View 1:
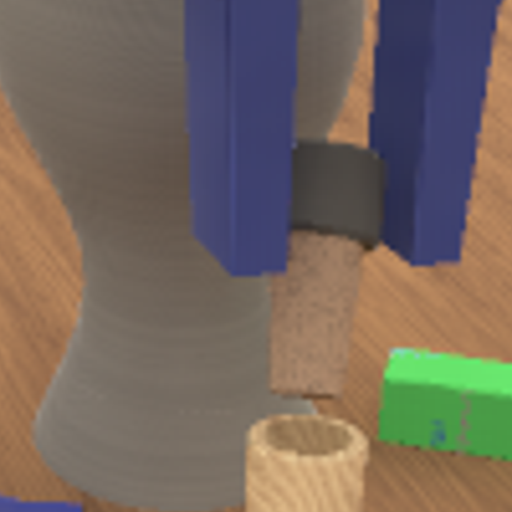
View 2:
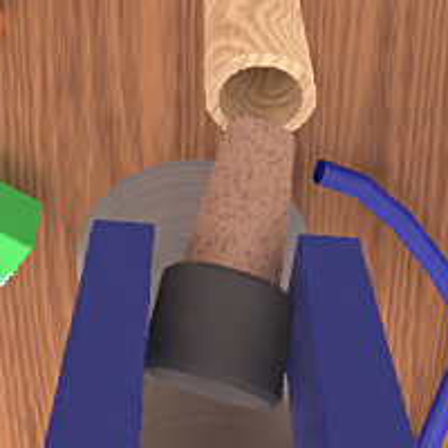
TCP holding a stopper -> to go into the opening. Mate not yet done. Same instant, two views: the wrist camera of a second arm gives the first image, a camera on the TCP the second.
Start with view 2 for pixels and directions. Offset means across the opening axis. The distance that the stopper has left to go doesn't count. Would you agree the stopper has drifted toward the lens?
No
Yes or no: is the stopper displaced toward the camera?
No
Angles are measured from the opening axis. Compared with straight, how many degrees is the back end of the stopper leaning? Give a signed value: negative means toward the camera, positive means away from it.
+23°
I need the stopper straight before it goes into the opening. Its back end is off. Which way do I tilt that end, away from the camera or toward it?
Toward the camera.
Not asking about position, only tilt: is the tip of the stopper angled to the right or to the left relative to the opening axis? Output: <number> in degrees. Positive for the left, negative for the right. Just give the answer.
-16
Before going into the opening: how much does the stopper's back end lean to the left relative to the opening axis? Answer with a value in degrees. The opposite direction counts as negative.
16
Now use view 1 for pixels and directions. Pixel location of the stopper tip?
(306,395)
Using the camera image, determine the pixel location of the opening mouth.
(307,436)
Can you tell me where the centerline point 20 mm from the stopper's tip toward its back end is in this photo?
(315,278)
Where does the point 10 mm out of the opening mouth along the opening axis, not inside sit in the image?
(309,382)
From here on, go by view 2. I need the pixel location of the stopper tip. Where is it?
(260,133)
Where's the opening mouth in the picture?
(260,99)
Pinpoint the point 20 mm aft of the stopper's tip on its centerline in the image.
(237,245)
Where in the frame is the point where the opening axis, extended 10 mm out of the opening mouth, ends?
(264,137)
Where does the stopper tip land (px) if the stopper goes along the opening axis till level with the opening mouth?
(258,107)
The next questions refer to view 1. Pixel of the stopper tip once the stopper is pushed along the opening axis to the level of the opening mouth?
(304,431)
